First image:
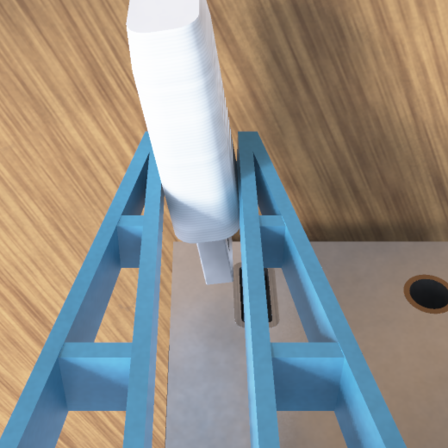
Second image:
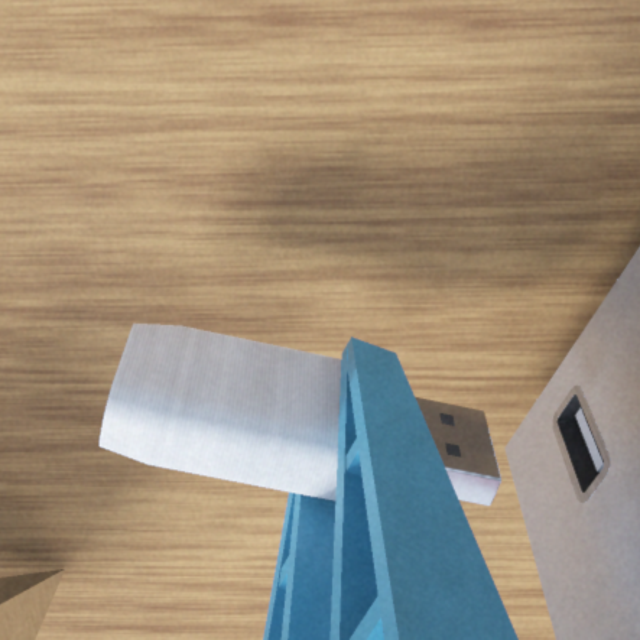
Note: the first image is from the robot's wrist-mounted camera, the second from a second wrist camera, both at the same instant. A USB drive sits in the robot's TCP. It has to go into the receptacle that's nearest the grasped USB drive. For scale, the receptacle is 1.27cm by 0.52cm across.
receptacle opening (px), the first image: (255, 293)
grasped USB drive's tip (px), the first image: (219, 257)
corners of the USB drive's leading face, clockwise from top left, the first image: (205, 233), (231, 230), (233, 282), (206, 286)
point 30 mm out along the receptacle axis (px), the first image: (263, 159)
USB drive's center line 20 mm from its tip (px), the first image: (199, 165)
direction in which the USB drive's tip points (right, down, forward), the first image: [0.16, 0.76, 0.63]
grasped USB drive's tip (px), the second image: (487, 456)
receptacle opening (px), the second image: (579, 441)
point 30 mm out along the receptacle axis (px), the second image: (362, 363)
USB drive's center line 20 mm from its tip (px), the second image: (335, 425)
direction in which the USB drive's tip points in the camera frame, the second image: [0.97, 0.22, 0.07]
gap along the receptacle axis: 10 mm
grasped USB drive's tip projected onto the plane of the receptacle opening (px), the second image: (555, 480)
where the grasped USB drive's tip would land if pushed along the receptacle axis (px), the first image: (218, 296)

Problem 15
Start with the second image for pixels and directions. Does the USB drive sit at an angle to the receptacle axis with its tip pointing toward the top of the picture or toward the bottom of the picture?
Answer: up

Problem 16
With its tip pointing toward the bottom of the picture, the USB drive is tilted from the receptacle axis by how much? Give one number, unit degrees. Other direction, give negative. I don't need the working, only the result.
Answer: -7

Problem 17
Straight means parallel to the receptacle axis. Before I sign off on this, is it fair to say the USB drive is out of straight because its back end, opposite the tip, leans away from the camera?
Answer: Yes
